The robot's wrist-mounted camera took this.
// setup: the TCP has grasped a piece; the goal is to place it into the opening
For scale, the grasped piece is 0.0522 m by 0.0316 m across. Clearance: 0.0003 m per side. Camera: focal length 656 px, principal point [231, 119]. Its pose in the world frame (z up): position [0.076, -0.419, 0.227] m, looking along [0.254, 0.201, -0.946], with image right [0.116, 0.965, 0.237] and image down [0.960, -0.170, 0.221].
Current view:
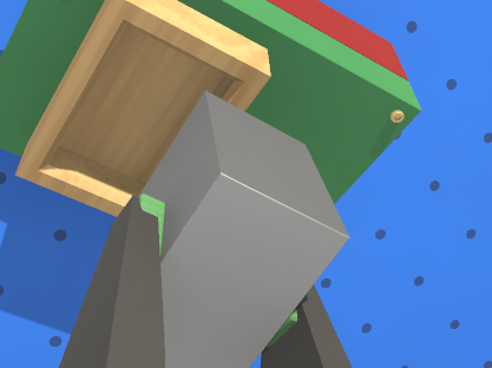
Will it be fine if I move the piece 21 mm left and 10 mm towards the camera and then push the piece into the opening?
No. Tilt the piece's back end 3 degrees left and 12 degrees away from the camera, pivoting on its leading end. Then make that move, and guide it straight in.
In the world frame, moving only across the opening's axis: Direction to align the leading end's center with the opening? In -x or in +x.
-x
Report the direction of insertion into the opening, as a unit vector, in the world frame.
[-0.34, 0.24, -0.91]
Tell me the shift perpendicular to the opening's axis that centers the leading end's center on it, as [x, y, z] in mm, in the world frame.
[-13.6, -18.4, 0.2]
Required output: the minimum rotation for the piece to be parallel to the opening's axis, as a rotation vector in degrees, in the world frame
[6, 11, 1]
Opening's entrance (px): [136, 128]
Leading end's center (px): [205, 194]
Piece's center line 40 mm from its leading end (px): [217, 284]
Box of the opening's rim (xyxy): [46, 29, 234, 209]
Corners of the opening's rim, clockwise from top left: [127, 29], [234, 84], [144, 209], [46, 168]
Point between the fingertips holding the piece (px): [214, 244]
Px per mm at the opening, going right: 3.6
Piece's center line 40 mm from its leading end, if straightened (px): [203, 312]
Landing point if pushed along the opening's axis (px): [206, 161]
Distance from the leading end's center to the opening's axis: 23 mm
